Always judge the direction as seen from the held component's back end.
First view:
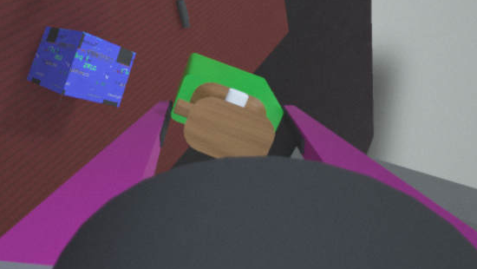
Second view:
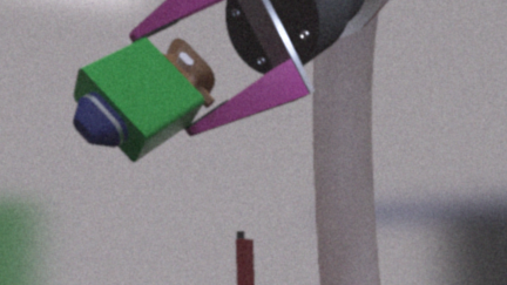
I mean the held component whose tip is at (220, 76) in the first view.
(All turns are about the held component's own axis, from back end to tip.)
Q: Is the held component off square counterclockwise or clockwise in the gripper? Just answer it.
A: Clockwise
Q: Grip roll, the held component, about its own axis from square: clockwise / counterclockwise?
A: Clockwise
